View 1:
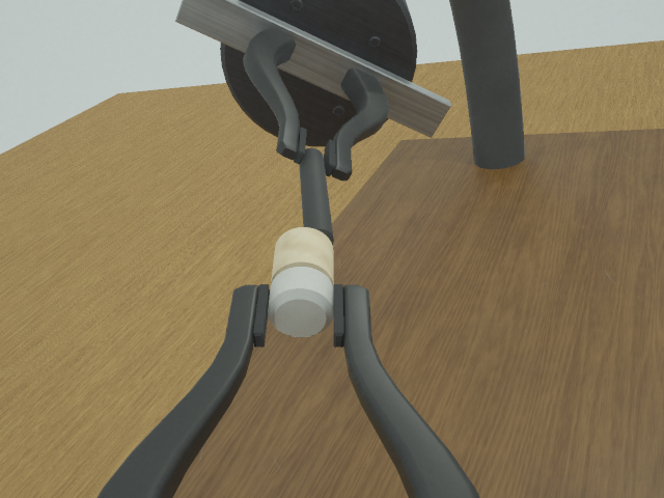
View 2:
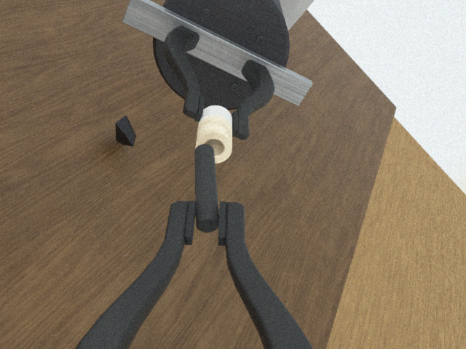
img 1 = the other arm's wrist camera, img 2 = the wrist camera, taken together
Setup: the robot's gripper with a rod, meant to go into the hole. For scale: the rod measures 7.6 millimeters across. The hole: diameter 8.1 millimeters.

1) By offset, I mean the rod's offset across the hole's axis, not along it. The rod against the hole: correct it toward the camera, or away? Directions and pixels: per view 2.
away

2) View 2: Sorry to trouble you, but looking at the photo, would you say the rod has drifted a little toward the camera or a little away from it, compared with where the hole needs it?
toward

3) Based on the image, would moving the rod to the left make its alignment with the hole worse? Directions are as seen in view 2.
Yes

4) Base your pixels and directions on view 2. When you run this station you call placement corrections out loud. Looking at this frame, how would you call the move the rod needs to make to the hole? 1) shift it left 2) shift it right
2

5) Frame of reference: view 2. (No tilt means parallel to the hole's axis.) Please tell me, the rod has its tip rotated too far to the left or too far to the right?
Too far to the left.
